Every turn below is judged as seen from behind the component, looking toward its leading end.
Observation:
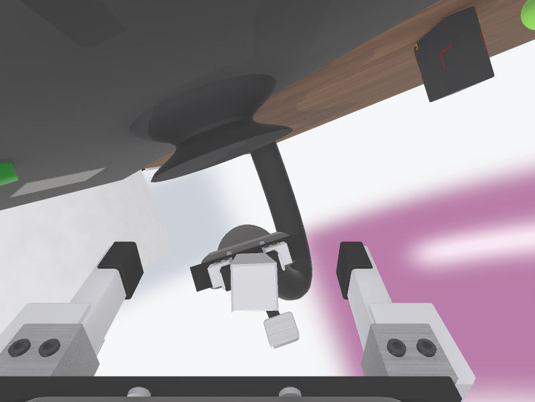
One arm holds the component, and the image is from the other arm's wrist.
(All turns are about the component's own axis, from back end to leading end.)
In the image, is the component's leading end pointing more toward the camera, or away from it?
Toward
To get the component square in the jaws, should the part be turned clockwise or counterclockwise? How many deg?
15° clockwise
